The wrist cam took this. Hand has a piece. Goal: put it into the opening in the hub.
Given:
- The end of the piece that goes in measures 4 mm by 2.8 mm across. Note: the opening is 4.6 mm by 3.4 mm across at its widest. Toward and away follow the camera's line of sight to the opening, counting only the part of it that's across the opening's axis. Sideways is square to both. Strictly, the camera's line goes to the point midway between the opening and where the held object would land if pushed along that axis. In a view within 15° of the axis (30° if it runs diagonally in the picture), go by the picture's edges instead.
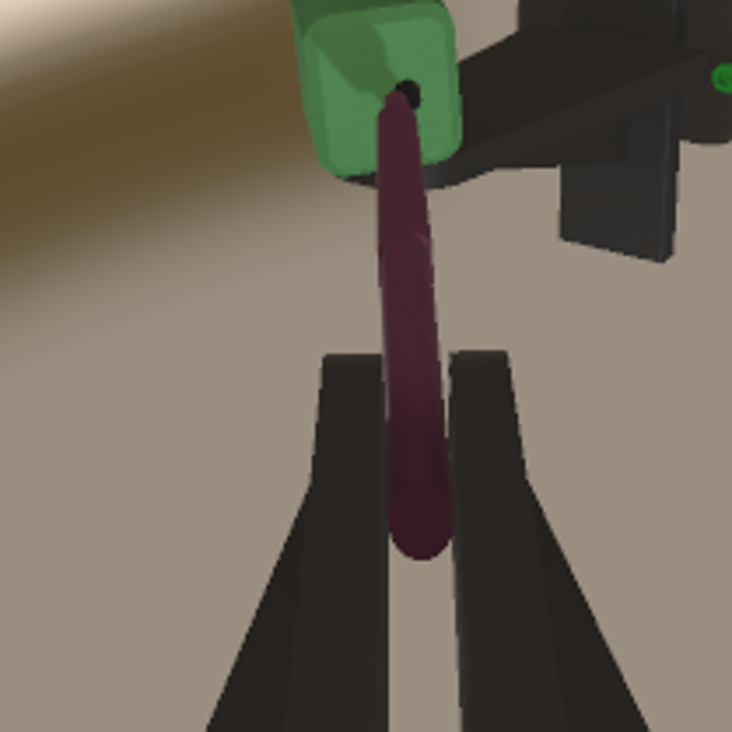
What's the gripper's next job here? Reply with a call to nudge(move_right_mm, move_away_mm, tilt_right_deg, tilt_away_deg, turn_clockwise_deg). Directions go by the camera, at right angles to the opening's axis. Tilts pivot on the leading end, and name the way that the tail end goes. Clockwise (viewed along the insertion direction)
nudge(1.7, 0.5, 9, 0, -3)
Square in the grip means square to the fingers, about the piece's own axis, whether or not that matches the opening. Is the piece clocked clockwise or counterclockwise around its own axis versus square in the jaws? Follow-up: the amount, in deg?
Unclear from this view: probably between 12 degrees clockwise and 16 degrees counterclockwise. A closer look or another angle would help.
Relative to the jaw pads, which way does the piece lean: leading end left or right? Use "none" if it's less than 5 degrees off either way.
none
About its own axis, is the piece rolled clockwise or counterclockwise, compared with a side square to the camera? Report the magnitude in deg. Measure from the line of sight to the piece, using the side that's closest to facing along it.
Unclear from this view: somewhere between 12 degrees clockwise and 16 degrees counterclockwise. I'd look again from closer, or from another side.
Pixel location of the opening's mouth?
(407, 96)
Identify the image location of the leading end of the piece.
(395, 105)
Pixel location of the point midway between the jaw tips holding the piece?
(416, 401)
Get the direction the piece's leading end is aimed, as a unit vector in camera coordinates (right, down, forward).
[-0.02, -0.42, 0.91]
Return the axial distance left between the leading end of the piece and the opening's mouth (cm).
0.19 cm
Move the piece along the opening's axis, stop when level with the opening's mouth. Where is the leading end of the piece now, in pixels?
(392, 99)
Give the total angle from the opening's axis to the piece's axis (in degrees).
9 degrees
